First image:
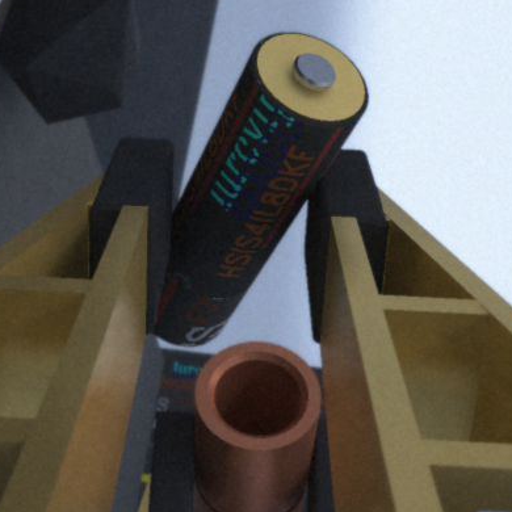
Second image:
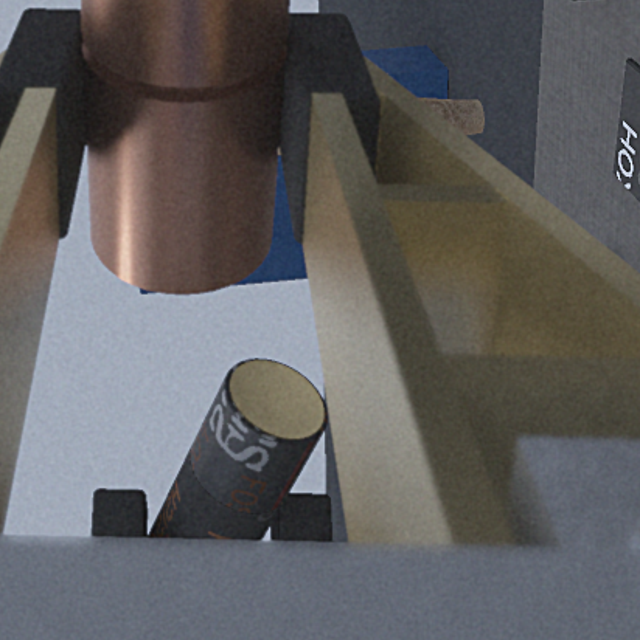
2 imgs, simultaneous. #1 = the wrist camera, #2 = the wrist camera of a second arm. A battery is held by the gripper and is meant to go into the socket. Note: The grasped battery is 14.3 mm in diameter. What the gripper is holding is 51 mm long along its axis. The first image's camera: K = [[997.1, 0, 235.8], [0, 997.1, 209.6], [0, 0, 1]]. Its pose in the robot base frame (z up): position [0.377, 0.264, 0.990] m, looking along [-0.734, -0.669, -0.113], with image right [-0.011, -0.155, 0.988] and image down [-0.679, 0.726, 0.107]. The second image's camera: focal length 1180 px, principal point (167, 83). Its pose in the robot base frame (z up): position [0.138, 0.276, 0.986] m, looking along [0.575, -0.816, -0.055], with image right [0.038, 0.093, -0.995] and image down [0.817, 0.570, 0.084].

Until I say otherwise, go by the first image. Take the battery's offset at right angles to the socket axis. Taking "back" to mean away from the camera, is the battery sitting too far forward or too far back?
too far forward

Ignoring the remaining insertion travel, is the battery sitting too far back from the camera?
No.

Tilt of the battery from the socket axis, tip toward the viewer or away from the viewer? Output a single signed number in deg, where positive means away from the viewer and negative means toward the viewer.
+4

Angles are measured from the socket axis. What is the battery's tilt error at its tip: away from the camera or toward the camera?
The tip is off by 4° away from the camera.

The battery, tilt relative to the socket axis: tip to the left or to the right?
Left

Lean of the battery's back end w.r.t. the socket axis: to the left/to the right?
Right
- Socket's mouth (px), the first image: (258, 393)
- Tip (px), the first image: (180, 305)
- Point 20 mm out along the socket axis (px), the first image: (264, 323)
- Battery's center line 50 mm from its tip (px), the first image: (311, 76)
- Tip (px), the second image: (277, 398)
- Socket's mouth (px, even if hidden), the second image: (181, 229)
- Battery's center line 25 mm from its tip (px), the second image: (213, 519)
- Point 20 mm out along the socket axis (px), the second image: (179, 347)
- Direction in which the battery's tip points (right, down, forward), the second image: [0.31, -0.81, -0.50]
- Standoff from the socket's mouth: 27 mm
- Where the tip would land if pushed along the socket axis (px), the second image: (291, 245)
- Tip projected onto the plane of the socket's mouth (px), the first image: (181, 400)
